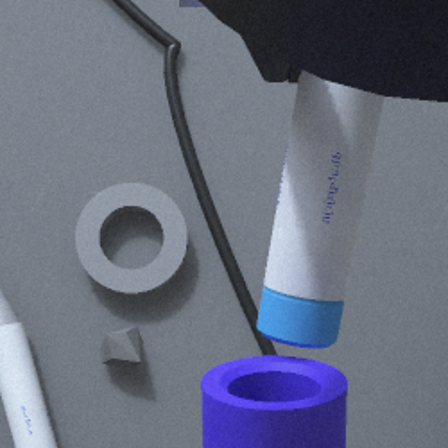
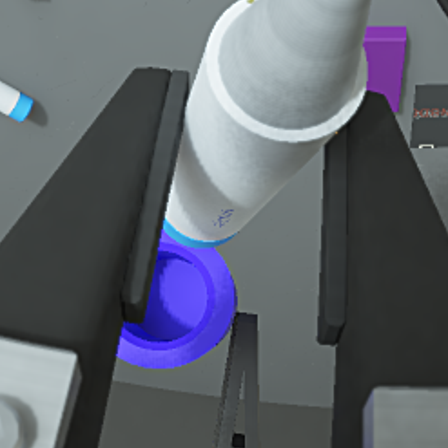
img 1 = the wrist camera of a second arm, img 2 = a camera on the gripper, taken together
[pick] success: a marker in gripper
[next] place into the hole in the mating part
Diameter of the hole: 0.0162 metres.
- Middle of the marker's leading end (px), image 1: [295, 338]
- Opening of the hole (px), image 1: [274, 380]
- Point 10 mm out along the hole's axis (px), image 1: [274, 325]
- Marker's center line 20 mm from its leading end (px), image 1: [315, 232]
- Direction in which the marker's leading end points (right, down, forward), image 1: [-0.16, 0.95, 0.26]
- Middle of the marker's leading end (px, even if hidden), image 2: [200, 205]
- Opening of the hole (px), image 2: [157, 296]
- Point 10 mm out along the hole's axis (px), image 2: [150, 294]
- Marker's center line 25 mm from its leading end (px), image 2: [222, 170]
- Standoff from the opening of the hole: 2.0 mm
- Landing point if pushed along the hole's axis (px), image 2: [201, 207]
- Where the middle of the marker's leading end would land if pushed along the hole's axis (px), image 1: [295, 348]
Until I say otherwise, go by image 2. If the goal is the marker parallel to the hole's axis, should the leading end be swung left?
No
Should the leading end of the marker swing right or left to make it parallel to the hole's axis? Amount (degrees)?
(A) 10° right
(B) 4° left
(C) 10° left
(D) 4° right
A
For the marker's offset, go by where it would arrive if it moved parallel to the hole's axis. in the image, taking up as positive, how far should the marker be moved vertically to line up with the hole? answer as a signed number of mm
-15.7 mm
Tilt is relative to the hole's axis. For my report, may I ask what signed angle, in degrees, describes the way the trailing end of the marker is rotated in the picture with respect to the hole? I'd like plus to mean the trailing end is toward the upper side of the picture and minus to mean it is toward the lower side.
+4°
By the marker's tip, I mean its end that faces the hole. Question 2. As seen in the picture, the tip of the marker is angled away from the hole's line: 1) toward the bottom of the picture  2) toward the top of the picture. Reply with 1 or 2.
1
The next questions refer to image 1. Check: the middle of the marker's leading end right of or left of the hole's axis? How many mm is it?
3.8 mm right
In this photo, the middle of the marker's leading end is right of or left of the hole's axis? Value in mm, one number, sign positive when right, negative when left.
3.8
